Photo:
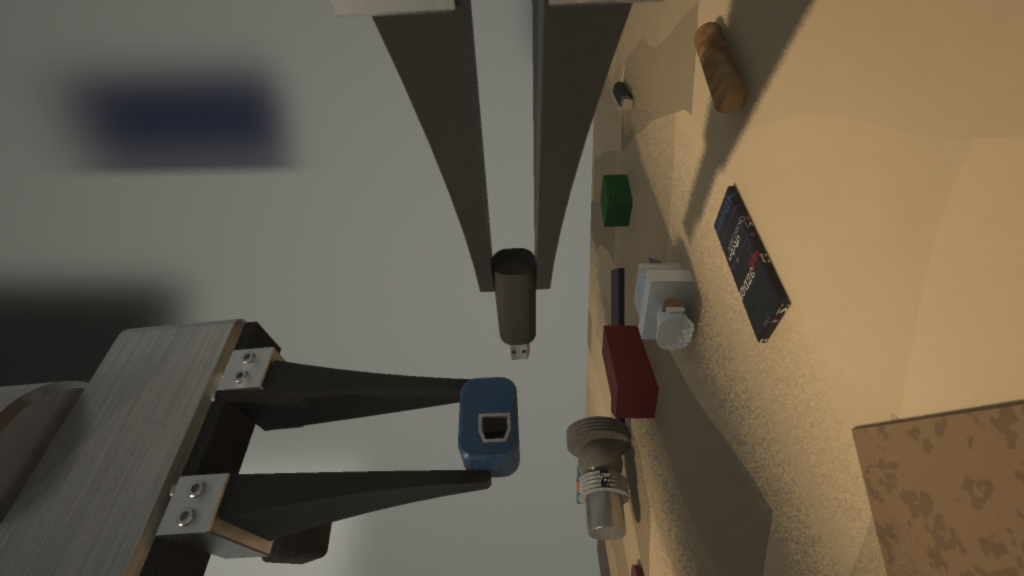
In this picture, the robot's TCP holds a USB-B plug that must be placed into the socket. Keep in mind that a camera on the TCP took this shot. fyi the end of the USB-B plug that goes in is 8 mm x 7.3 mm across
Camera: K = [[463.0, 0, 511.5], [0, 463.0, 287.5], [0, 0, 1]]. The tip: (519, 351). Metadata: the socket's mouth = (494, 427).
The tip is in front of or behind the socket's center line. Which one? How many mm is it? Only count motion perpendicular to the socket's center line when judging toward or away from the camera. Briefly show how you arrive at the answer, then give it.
Tip at (519, 351), socket at (494, 427)
Gap along the axis ≈ 2.8 mm
Pushed straight in, it lands at (519, 355)
Its miss has a component of 69.1 px away from the viewer
Scale that way ≈ 2.59 px/mm
Offset = 69.1 / 2.59 = 26.7 mm
Final answer: Behind, 26.7 mm

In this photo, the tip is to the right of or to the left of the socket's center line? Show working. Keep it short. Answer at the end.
Tip at (519, 351), socket at (494, 427)
Gap along the axis ≈ 2.8 mm
Pushed straight in, it lands at (519, 355)
Its miss has a component of 30.9 px to the right
Scale that way ≈ 2.87 px/mm
Offset = 30.9 / 2.87 = 10.8 mm
Final answer: Right

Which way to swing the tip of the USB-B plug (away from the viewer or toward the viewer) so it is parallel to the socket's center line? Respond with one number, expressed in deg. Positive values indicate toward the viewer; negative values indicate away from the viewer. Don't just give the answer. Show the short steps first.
If it were straight, the USB-B plug would be seen about 32° from end-on
It's seen about 31° from end-on
Its tail end leans 32 - 31 = 1° toward the viewer, so its tip points away from the viewer
Final answer: 1

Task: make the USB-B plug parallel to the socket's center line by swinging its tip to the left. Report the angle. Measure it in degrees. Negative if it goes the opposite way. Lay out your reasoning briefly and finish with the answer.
Tip at (519, 351)
30 mm back along its center line: (515, 301)
If it were straight, that would be at (516, 299)
The difference has a component of 1.0 px to the left
At about 3.19 px/mm, that's 1.0 / 3.19 = 0.3 mm
Its tail end leans asin(0.3 / 30) = 1° that way, so its tip points to the right
Final answer: 1

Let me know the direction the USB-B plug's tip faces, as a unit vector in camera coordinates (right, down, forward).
[0.04, 0.63, 0.78]

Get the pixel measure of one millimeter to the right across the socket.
3.0
